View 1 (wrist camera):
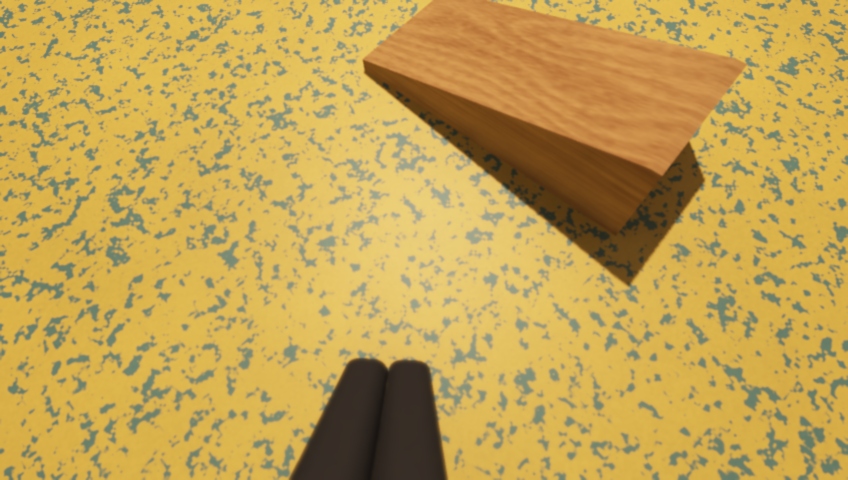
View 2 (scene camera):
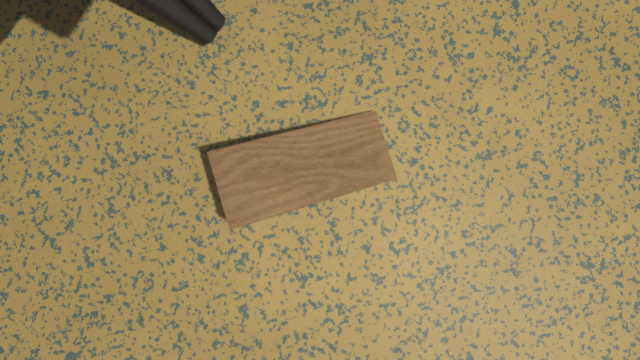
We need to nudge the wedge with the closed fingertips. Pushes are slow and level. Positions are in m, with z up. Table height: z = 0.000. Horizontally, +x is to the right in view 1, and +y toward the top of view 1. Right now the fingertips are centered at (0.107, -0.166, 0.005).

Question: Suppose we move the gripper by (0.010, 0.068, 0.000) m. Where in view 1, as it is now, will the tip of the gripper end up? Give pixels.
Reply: (445, 65)

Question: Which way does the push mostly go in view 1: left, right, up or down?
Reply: up

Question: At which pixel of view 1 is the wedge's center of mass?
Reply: (558, 98)

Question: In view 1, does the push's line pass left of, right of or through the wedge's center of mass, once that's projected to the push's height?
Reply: Left of it

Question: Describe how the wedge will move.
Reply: It slides, and turns clockwise by about 25° (seen from above).

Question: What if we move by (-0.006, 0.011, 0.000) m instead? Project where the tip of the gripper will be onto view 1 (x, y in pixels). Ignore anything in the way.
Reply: (353, 317)

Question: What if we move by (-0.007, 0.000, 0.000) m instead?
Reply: (342, 386)
